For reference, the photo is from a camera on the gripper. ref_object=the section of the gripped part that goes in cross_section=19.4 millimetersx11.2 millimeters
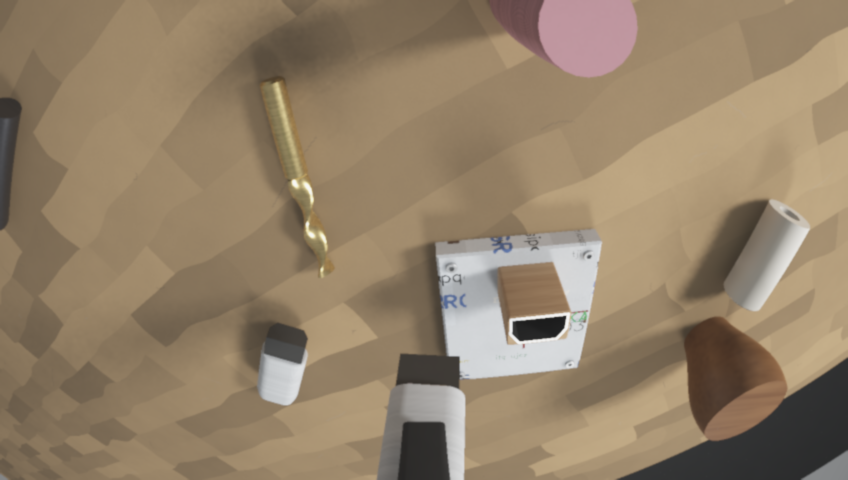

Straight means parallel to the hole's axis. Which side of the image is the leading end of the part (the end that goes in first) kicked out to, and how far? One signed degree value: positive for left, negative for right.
-4°
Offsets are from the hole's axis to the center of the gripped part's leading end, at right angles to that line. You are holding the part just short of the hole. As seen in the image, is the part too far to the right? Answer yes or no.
No
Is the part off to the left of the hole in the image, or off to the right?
It's off to the left.
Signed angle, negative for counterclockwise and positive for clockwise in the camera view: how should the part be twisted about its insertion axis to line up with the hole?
-6°
